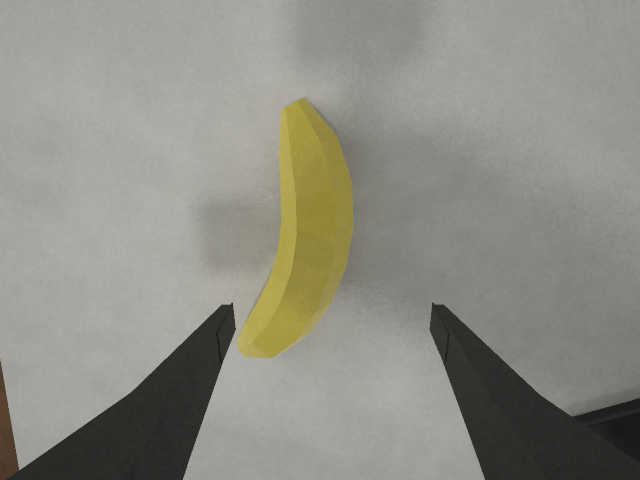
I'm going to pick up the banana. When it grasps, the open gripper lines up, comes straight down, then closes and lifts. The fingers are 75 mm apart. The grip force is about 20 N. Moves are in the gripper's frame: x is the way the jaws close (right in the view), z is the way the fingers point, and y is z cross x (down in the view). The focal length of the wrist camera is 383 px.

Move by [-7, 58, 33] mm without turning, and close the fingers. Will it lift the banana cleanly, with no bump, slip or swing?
No

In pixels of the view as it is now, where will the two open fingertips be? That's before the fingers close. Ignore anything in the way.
[247, 377] and [392, 378]

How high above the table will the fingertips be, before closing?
16 mm

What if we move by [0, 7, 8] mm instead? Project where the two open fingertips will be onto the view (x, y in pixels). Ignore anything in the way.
[240, 321] and [424, 321]
